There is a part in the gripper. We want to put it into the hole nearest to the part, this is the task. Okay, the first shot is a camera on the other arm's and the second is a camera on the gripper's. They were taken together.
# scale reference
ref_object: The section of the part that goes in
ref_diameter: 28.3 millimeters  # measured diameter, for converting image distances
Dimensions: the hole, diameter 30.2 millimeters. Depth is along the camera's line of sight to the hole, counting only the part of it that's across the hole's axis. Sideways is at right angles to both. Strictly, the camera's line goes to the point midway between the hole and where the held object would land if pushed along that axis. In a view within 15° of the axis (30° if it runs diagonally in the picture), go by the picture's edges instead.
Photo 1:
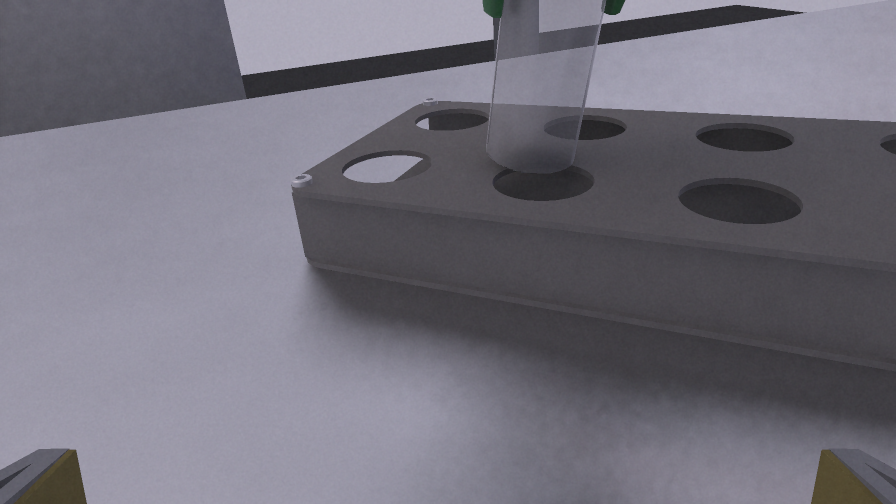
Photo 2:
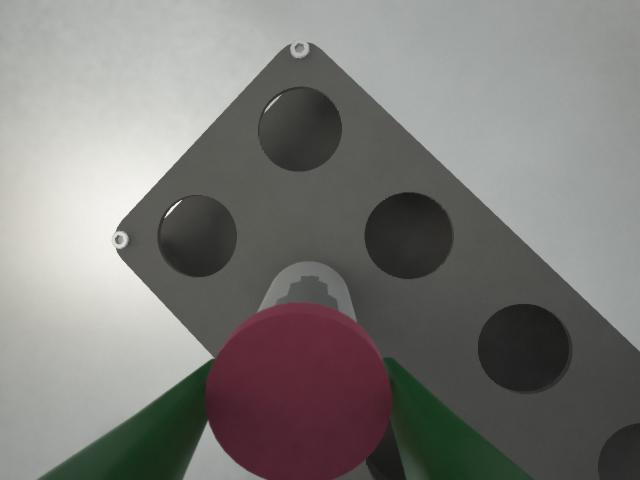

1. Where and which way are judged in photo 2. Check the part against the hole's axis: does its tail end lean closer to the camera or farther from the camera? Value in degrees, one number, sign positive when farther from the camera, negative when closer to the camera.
5
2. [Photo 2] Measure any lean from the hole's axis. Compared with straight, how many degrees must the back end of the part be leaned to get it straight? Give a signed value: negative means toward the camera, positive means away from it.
-5°
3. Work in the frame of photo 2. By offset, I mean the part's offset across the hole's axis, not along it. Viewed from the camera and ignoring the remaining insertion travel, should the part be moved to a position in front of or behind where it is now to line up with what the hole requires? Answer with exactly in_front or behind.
behind
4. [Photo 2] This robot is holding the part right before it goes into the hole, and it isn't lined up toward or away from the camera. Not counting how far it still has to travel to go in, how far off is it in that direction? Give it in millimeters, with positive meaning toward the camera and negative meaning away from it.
+15.2 mm
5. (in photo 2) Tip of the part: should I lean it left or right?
Right.
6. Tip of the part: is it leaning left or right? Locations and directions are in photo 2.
Left.
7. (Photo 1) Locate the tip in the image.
x=529, y=155
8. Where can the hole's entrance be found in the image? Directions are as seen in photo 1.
x=542, y=180
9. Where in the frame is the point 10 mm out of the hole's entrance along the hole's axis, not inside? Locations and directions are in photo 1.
x=542, y=148
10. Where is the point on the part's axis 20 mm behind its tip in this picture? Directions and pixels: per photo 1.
x=538, y=95
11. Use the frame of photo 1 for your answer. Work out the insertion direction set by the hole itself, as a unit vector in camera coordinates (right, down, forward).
[0.07, 0.88, 0.48]
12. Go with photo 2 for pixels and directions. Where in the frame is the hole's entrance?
x=299, y=343
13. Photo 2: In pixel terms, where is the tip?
x=308, y=300
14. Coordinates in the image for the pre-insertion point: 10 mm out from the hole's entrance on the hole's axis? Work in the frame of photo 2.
x=295, y=352
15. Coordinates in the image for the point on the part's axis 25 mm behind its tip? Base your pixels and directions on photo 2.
x=305, y=330
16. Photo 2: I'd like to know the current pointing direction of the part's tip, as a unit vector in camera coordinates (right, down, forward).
[0.00, -0.15, 0.99]
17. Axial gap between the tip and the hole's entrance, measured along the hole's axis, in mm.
2.4 mm
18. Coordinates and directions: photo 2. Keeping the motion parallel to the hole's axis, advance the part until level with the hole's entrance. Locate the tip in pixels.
x=309, y=299
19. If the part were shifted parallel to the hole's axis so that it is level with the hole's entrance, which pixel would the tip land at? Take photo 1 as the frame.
x=529, y=162
